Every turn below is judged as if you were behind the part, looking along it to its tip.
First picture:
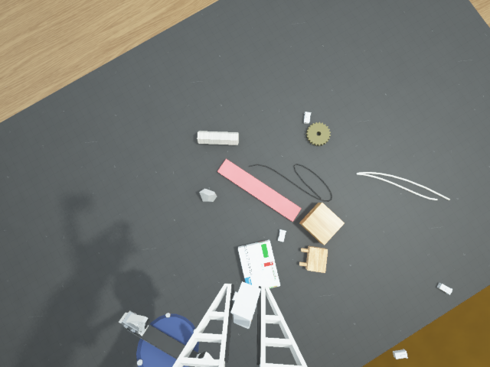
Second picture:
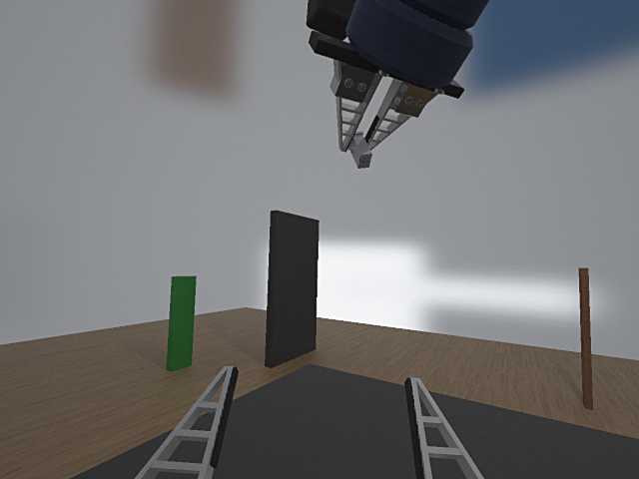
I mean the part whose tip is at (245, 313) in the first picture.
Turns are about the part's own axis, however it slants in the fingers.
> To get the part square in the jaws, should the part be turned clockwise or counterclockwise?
counterclockwise

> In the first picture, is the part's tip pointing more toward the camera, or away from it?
away

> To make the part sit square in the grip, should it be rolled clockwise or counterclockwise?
counterclockwise
